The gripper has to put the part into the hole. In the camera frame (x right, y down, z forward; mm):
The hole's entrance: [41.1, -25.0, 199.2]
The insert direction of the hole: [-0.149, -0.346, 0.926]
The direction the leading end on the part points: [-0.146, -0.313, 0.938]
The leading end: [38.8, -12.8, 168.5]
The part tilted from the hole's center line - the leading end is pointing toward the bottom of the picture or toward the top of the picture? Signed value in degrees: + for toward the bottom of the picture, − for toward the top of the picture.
2

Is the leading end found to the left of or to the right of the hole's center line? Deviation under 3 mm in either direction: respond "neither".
left

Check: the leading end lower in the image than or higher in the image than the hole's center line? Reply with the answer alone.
lower
